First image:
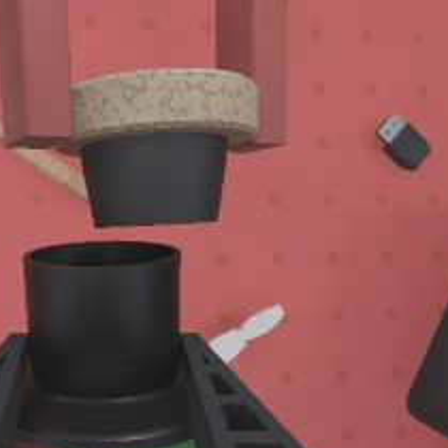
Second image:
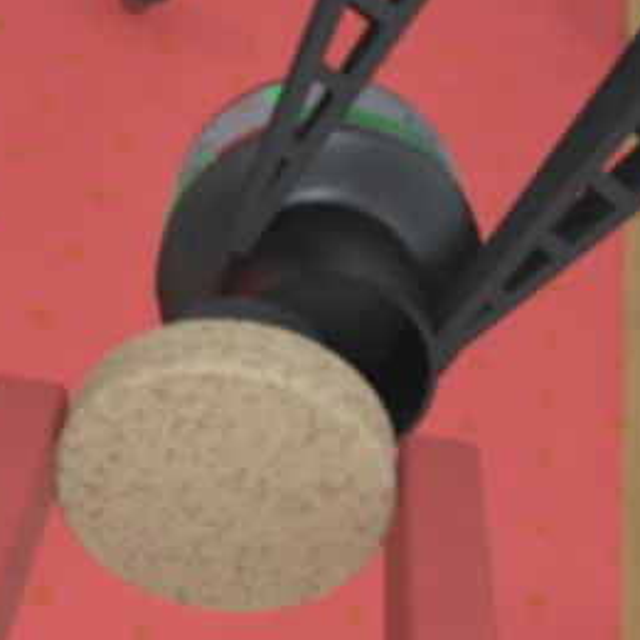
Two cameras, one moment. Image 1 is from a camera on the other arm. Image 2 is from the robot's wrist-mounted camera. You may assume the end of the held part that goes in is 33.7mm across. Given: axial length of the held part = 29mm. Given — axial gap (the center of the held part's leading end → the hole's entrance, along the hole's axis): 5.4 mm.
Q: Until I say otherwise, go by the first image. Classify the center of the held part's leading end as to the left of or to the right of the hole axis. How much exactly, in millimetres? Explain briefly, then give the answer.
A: Leading end at [155, 225], hole at [101, 252]
Gap along the axis ≈ 5.4 mm
Pushed straight in, it lands at [155, 247]
Its miss has a component of 53.8 px right
Scale that way ≈ 4.22 px/mm
Offset = 53.8 / 4.22 = 12.7 mm
Final answer: Right, 12.7 mm

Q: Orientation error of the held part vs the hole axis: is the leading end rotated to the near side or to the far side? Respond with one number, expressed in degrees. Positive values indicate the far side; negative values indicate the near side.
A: -8

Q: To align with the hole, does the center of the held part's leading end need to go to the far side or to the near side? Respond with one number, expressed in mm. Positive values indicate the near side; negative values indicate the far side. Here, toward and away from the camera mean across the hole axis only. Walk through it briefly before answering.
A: The first image: leading end at [155, 225], hole at [101, 252]
The second image: leading end at [241, 375], hole at [324, 378]
Let g be the gap along the axis, d the offset away from the first image's camera, and s the offset to the right in the first image
s ≈ 12.8 mm
In the first image it looks 6.1 mm out along the axis: 0.99 g + 0.17 d - 0.01 s = 6.1
In the second image it looks -13.0 mm across the axis (right is positive): -0.68 d - 0.73 s = -13.0
Solving: g = 5.4 mm, d = 5.4 mm
Final answer: 5.4
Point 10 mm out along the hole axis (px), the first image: [100, 209]
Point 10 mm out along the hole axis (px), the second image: [326, 411]
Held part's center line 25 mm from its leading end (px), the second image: [224, 484]
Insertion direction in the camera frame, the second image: [0.05, -0.59, 0.81]
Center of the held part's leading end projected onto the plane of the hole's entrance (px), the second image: [242, 358]
